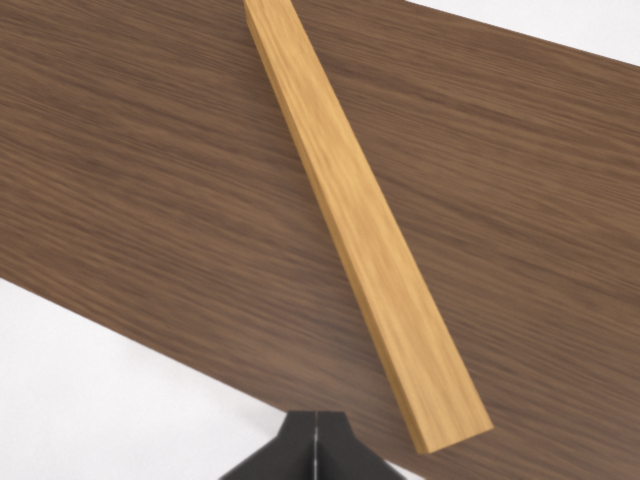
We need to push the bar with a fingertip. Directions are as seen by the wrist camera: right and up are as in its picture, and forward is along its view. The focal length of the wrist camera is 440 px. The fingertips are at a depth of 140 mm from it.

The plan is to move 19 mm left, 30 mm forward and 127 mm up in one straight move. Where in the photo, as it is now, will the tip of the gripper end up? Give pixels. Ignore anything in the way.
[267, 77]

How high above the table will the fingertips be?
38 mm

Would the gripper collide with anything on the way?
No.
